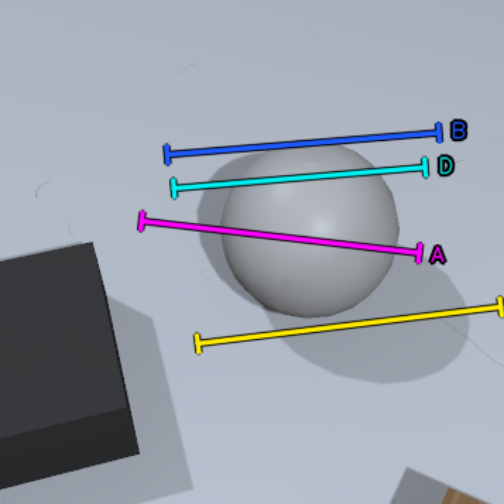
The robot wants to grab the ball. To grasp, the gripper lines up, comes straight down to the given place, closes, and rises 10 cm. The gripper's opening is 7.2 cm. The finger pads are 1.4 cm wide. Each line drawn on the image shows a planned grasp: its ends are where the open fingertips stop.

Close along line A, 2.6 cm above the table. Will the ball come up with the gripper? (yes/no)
yes
